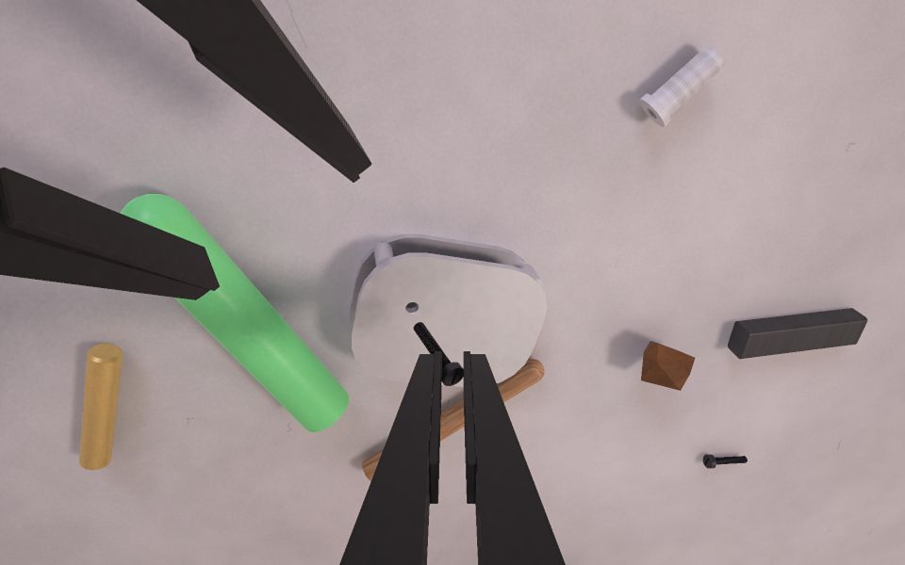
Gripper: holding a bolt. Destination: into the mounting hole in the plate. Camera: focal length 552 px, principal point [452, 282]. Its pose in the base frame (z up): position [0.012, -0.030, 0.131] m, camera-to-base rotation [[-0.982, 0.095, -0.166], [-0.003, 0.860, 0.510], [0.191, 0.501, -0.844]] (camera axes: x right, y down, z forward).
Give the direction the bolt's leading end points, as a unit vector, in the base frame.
[0.31, -0.16, -0.94]
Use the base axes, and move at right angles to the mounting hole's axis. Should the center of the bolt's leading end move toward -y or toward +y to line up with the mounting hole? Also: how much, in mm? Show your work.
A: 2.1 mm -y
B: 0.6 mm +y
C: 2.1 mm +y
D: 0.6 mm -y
Move to the right ≈ -0.4 mm, along [-0.99, -0.16, 0.00]
Move further from the camera ≈ 2.1 mm, along [-0.16, 0.99, 0.00]
y: -0.4 × -0.16 + 2.1 × 0.99 = 2.1 mm
=> C
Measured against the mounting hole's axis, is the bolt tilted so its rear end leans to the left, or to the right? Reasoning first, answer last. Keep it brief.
Leading end at [418, 326]
10 mm back along its center line: [436, 352]
If it were straight, that would be at [424, 350]
The difference has a component of 11.8 px to the right
At about 4.22 px/mm, that's 11.8 / 4.22 = 2.8 mm
Its rear end leans asin(2.8 / 10) = 16° that way, so its leading end points to the left
=> Right
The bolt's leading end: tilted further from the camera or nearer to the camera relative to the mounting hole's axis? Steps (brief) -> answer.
Leading end at [418, 326]
10 mm back along its center line: [436, 352]
If it were straight, that would be at [424, 350]
The difference has a component of 7.0 px further from the camera
At about 3.31 px/mm, that's 7.0 / 3.31 = 2.1 mm
Its rear end leans asin(2.1 / 10) = 12° that way, so its leading end points nearer to the camera
=> Nearer
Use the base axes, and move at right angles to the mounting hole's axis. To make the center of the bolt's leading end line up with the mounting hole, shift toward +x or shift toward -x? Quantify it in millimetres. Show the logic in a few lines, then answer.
Move to the right ≈ -0.4 mm, along [-0.99, -0.16, 0.00]
Move further from the camera ≈ 2.1 mm, along [-0.16, 0.99, 0.00]
x: -0.4 × -0.99 + 2.1 × -0.16 = 0.1 mm
=> 0.1 mm +x
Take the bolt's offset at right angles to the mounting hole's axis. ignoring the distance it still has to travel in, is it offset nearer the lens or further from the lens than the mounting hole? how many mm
nearer the lens, 2.1 mm
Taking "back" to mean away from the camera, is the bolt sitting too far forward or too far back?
too far forward
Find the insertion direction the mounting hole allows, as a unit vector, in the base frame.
[0.00, 0.00, -1.00]
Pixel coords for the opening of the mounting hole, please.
[412, 308]
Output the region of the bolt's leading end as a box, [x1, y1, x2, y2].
[412, 321, 423, 330]
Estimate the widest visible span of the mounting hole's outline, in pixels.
12
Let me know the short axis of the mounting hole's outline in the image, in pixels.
10
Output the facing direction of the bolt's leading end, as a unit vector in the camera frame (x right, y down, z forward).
[-0.48, -0.58, 0.66]
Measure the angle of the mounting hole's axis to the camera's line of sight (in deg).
34
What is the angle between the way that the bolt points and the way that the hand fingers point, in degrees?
33
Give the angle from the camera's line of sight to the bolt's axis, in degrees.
50
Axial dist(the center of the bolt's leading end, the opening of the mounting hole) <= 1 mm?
No
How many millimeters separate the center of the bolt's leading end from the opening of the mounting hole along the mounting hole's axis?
11.8 mm
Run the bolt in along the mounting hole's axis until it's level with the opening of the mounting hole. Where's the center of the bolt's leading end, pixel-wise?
[412, 301]
